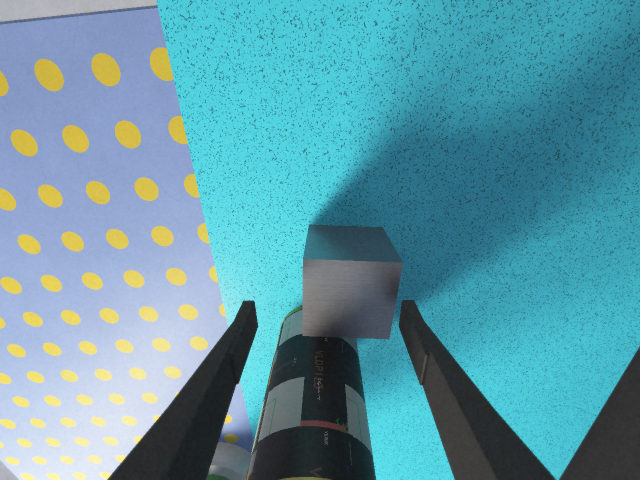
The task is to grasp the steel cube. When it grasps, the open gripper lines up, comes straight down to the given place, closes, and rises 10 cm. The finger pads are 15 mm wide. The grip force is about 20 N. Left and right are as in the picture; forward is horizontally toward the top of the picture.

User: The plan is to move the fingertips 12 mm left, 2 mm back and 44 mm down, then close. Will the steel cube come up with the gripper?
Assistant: No.

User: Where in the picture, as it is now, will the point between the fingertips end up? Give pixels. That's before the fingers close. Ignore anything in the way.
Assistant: (310, 274)
